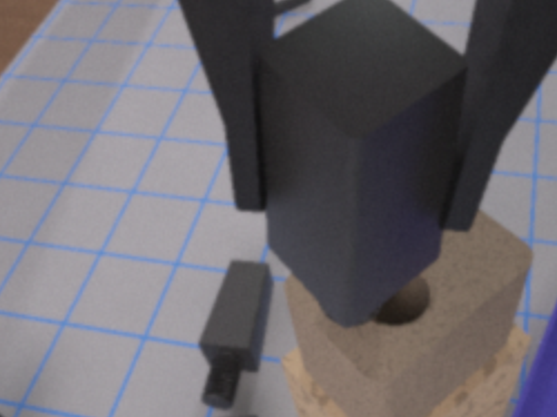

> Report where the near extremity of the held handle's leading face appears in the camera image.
(350, 326)
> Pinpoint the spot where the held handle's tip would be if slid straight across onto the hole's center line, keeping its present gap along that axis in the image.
(394, 287)
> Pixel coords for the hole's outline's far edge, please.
(392, 263)
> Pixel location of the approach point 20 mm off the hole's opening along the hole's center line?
(395, 241)
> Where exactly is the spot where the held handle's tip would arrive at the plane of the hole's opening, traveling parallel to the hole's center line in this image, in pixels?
(350, 302)
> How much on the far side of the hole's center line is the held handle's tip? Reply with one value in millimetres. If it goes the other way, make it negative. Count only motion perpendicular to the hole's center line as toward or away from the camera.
-2.4
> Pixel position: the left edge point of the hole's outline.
(359, 293)
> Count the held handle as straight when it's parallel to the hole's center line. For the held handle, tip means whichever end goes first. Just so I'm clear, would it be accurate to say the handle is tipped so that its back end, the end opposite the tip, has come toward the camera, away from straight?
Yes
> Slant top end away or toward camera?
away
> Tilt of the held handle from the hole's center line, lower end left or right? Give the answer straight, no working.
Left
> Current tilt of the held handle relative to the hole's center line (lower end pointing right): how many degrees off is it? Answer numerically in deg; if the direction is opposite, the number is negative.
-4
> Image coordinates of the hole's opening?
(394, 292)
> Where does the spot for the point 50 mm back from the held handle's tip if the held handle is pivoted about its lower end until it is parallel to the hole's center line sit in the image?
(334, 143)
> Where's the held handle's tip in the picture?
(350, 297)
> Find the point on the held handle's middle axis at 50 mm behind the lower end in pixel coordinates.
(356, 169)
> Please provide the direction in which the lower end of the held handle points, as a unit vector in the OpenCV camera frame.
[0.02, 0.47, 0.88]
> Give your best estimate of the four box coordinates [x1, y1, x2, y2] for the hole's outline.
[359, 263, 430, 322]
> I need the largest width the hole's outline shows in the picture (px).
71 px
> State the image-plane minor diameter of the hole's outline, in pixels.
59 px
